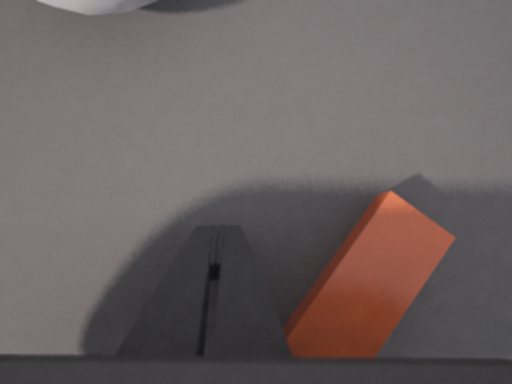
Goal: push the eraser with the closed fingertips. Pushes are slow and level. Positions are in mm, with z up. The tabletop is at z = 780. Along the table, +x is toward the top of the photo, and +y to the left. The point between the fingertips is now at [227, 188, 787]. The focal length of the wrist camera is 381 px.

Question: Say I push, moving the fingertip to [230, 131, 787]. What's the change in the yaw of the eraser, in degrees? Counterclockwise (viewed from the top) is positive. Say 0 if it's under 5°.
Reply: -36
